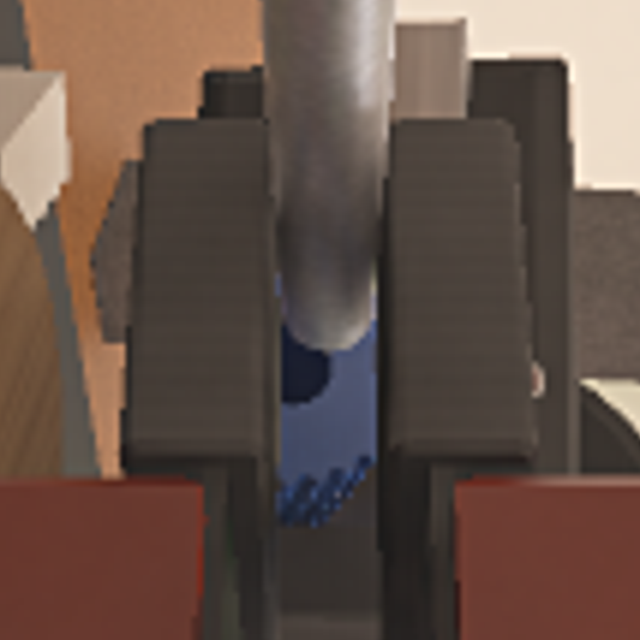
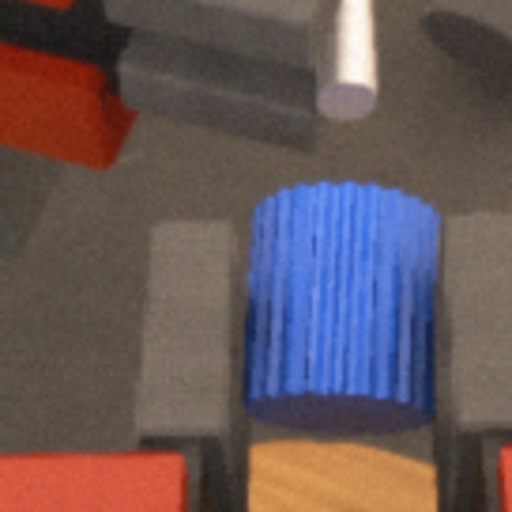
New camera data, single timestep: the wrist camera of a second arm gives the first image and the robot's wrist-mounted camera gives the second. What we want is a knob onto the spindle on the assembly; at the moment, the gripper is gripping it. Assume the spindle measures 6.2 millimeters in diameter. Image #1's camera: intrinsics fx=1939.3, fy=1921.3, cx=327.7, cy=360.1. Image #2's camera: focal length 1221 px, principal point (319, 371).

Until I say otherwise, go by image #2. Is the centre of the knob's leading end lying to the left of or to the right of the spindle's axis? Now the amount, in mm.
left, 0.5 mm
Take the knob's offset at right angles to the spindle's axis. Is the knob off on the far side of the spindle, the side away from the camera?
Yes
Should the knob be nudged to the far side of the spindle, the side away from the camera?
No
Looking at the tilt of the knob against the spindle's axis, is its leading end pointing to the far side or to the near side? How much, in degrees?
near side, 11.7 degrees
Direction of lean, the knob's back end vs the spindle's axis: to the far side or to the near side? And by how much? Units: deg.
far side, 11.7 degrees
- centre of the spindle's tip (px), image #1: (328, 307)
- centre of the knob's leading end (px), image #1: (289, 363)
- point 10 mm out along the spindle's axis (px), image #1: (328, 348)
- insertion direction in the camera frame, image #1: [0.00, -0.27, -0.96]
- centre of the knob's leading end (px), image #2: (346, 220)
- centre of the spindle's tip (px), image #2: (346, 100)
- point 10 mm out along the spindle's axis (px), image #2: (350, 181)
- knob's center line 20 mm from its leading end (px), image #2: (336, 414)
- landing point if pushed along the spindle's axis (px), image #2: (342, 118)
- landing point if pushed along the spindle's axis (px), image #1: (285, 312)
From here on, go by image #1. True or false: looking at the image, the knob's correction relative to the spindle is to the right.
True
